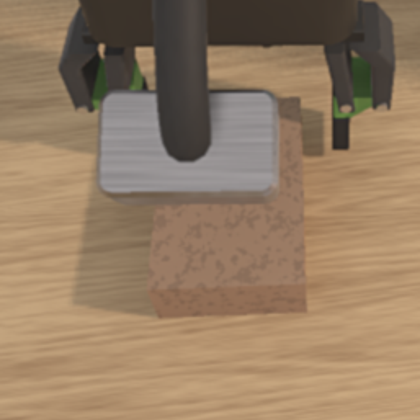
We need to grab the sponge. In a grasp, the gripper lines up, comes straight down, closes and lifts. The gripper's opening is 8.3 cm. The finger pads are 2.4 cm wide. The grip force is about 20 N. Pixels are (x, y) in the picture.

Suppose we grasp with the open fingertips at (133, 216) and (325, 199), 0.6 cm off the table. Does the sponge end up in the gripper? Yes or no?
Yes
